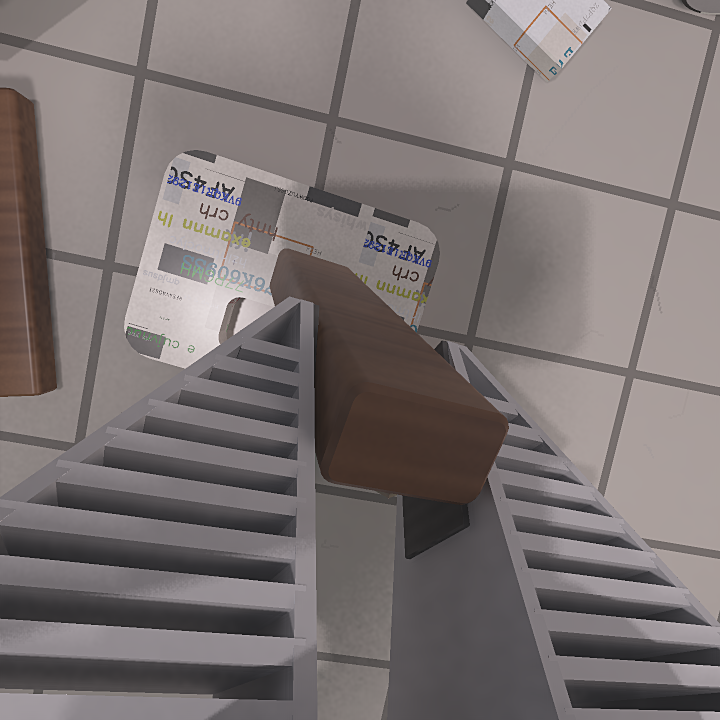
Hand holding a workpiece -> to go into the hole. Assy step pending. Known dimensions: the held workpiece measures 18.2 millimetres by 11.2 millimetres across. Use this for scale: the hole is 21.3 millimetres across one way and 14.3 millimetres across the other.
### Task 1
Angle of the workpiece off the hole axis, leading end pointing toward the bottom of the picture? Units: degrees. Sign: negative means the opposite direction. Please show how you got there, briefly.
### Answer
Leading end at (310, 279)
50 mm back along its center line: (354, 348)
If it were straight, that would be at (308, 265)
The difference has a component of 83.8 px toward the bottom of the picture
At about 6.73 px/mm, that's 83.8 / 6.73 = 12.5 mm
Its rear end leans asin(12.5 / 50) = 14° that way, so its leading end points toward the top of the picture
Final answer: -14
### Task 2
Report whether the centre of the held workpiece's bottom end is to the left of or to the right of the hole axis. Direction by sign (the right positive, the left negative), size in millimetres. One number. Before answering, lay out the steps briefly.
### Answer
Leading end at (310, 279), hole at (262, 332)
Gap along the axis ≈ 9.8 mm
Pushed straight in, it lands at (310, 281)
Its miss has a component of 48.7 px to the right
Scale that way ≈ 3.88 px/mm
Offset = 48.7 / 3.88 = 12.6 mm
Final answer: 12.6
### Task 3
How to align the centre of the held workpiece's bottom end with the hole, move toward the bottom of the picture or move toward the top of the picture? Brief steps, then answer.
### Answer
Leading end at (310, 279), hole at (262, 332)
Gap along the axis ≈ 9.8 mm
Pushed straight in, it lands at (310, 281)
Its miss has a component of 51.2 px toward the top of the picture
Scale that way ≈ 3.86 px/mm
Offset = 51.2 / 3.86 = 13.3 mm
Final answer: Down
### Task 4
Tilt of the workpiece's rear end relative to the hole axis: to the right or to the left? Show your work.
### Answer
Leading end at (310, 279)
50 mm back along its center line: (354, 348)
If it were straight, that would be at (308, 265)
The difference has a component of 45.9 px to the right
At about 6.71 px/mm, that's 45.9 / 6.71 = 6.8 mm
Its rear end leans asin(6.8 / 50) = 8° that way, so its leading end points to the left
Final answer: Right
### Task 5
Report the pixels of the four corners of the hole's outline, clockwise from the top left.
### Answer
(230, 293), (310, 317), (294, 369), (215, 346)
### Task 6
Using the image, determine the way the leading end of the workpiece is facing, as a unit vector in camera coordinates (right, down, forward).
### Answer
[-0.23, -0.34, 0.91]
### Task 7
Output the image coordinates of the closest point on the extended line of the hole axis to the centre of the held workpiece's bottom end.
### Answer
(258, 334)
